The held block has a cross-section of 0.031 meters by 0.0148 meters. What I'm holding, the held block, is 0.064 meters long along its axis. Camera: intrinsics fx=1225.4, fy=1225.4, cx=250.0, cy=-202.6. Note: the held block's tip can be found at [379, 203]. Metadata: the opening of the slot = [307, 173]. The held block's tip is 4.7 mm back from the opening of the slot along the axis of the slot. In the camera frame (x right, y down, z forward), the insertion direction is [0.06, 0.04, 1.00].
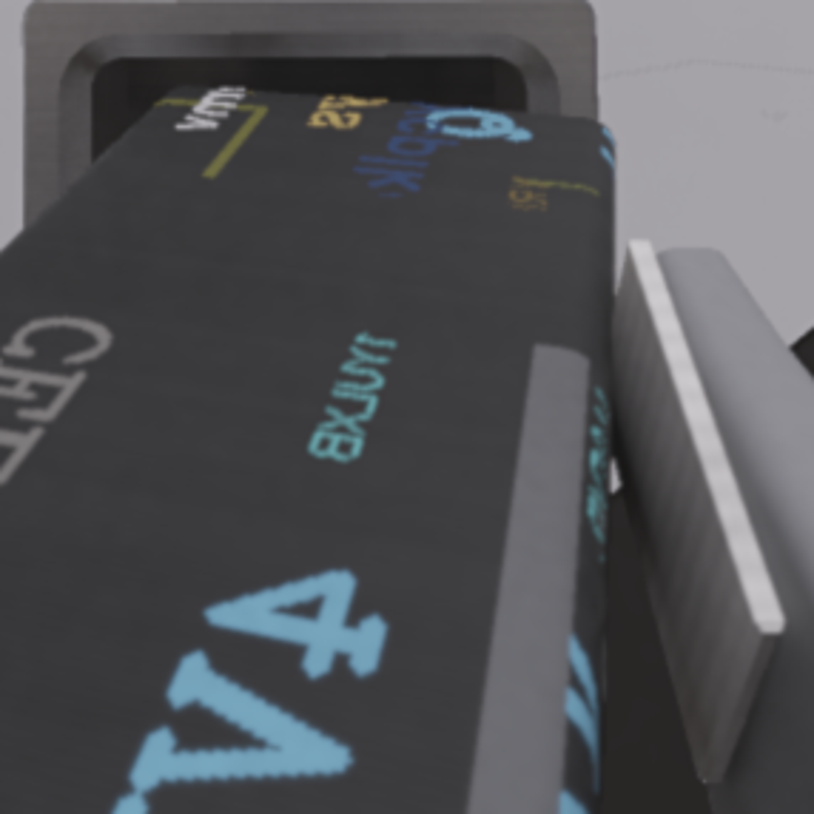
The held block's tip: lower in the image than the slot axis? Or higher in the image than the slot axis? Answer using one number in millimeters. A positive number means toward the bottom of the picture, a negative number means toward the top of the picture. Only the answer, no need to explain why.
1
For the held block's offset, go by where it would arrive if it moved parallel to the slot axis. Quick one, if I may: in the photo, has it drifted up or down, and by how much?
Down, 1 mm
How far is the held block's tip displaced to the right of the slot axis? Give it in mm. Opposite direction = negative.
5
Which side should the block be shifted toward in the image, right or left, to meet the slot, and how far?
Left, 5 mm
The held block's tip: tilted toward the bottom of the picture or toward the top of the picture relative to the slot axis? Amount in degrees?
Up, 9°
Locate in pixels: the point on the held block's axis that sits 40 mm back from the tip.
[168, 656]
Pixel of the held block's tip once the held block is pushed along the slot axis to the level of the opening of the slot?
[376, 184]
